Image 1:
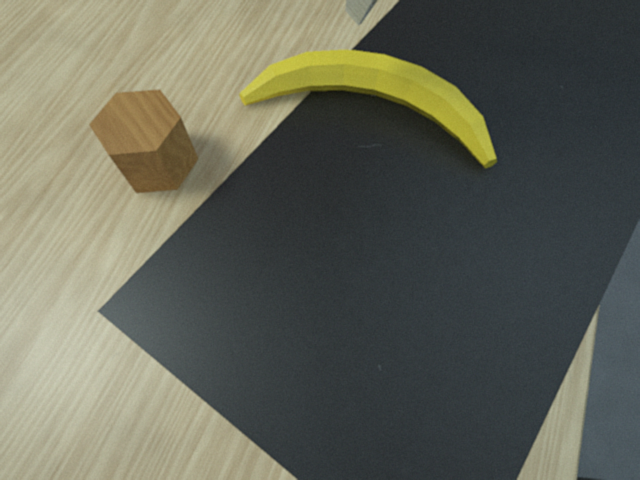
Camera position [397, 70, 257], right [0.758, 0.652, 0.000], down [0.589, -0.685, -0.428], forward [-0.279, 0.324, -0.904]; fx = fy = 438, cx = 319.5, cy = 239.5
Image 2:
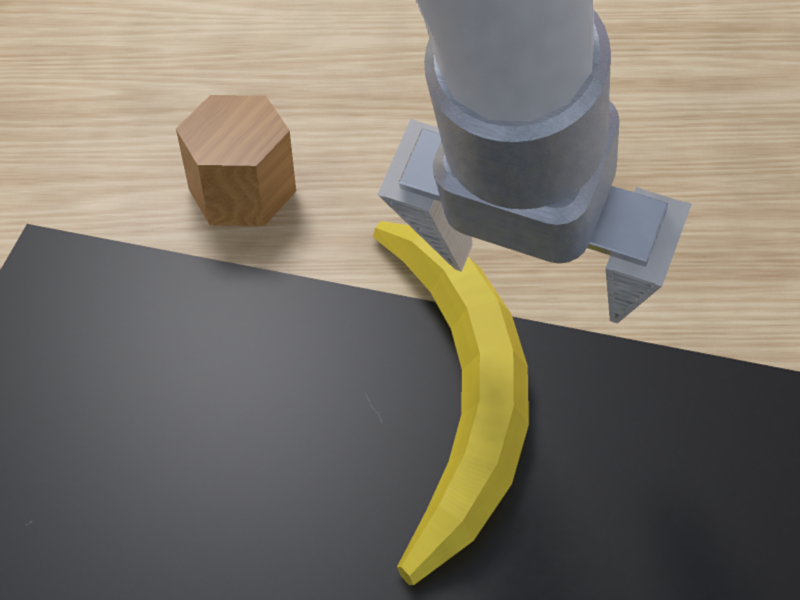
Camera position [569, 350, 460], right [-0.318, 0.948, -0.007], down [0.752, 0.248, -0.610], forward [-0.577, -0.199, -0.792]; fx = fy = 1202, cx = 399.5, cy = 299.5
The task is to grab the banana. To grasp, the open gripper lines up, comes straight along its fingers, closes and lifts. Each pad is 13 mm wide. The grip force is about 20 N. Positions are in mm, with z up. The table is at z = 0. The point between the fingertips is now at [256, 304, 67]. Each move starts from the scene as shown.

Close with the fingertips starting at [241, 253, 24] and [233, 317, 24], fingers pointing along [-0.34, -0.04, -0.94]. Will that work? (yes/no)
no

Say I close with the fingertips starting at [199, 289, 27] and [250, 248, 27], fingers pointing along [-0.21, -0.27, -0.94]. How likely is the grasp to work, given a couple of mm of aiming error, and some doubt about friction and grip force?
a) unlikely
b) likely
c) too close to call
c

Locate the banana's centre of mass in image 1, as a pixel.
[375, 87]
